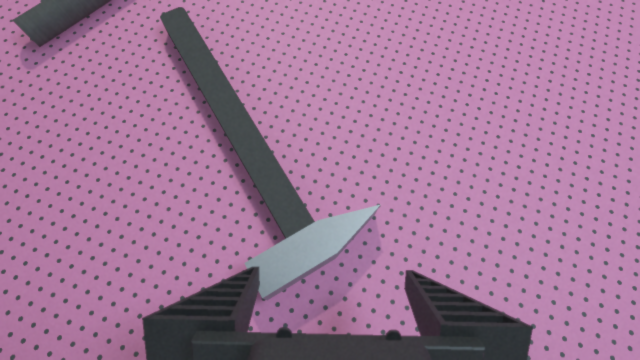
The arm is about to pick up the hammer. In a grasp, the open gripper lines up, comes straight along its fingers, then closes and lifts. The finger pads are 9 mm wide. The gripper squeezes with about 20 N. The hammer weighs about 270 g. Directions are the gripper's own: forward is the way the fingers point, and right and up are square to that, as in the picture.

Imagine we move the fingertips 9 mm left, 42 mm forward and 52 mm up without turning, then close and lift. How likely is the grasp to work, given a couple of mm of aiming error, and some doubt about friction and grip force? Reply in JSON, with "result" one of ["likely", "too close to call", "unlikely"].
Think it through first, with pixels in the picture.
Open fingertips: (253, 150) and (377, 153)
Their height above the table: 46 mm
Way in: clear.
Between the pads: nothing. They close 34 mm short of it.
Answer: {"result": "unlikely"}

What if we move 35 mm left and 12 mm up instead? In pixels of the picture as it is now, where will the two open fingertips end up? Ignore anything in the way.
(182, 250) and (330, 253)

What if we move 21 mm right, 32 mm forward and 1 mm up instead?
(306, 246) and (429, 249)

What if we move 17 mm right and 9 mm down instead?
(296, 293) and (439, 296)

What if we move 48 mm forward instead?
(272, 236) and (386, 238)

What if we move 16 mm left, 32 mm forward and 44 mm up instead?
(237, 166) and (367, 170)

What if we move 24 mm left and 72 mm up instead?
(200, 115) and (361, 120)

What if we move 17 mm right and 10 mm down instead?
(296, 296) and (440, 300)

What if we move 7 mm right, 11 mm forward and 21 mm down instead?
(276, 303) and (409, 306)
